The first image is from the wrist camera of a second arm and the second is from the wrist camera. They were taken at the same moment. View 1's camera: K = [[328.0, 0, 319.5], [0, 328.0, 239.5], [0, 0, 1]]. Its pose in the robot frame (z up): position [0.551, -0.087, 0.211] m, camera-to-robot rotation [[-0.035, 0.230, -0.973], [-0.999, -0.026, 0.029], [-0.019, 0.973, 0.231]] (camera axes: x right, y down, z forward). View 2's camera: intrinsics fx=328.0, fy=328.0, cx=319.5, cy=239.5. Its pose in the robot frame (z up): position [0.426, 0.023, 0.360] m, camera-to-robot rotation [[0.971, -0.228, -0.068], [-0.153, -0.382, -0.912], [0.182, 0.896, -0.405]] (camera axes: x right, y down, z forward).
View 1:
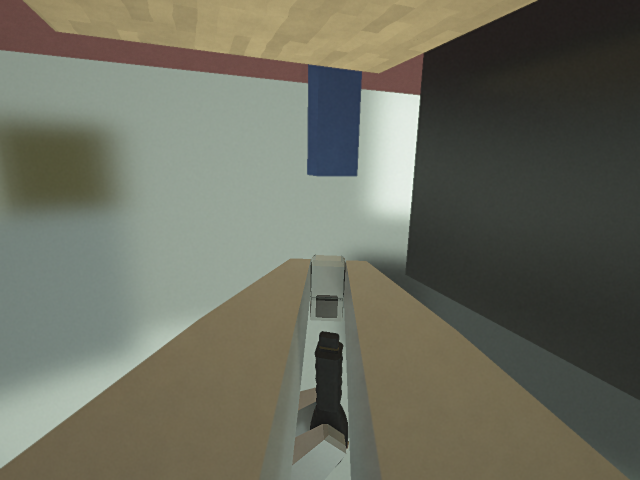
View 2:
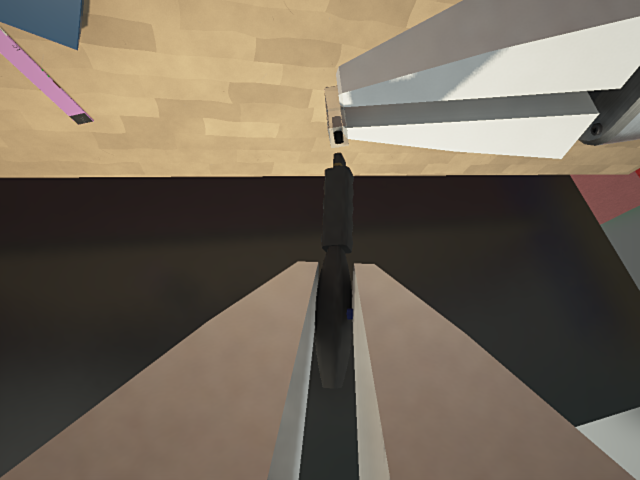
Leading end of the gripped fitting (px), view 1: (329, 335)
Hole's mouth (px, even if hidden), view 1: (326, 315)
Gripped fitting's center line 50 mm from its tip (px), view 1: (329, 416)
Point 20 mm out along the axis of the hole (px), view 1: (324, 357)
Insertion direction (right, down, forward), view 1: [0.02, -0.94, -0.35]
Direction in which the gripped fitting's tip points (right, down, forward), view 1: [-0.01, -0.89, -0.45]
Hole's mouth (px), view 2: (338, 137)
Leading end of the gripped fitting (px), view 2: (339, 158)
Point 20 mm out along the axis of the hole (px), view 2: (342, 177)
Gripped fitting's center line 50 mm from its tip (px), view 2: (336, 277)
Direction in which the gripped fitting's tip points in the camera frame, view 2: [0.05, -0.93, 0.36]
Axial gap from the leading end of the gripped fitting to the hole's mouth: 9 mm
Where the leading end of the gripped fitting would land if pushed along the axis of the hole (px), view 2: (337, 139)
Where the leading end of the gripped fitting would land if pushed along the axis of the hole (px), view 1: (329, 314)
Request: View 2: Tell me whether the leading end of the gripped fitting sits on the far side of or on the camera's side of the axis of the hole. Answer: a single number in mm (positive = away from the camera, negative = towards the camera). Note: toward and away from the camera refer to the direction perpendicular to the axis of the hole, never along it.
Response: 1
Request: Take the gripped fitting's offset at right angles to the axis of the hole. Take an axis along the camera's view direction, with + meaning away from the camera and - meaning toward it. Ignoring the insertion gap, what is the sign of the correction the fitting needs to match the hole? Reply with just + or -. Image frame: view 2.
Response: -
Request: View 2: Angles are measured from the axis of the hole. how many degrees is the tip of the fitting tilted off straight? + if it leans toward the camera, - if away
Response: +2°
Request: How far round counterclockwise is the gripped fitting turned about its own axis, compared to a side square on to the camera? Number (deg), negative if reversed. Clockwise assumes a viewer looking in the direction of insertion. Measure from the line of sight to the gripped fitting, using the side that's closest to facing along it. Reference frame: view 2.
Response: 18
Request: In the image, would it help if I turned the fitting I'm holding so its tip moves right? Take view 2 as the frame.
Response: No
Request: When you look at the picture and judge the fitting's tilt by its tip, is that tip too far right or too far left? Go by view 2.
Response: The tip is too far right.
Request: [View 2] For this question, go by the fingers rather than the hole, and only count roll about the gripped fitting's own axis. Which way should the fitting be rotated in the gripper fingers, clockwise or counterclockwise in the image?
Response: Clockwise
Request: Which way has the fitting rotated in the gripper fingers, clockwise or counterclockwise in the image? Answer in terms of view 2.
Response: Counterclockwise
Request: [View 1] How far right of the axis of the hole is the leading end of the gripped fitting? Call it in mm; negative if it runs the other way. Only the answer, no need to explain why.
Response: 1
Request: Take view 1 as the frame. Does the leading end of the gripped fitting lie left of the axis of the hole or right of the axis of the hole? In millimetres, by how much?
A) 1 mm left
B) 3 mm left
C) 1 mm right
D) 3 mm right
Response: C
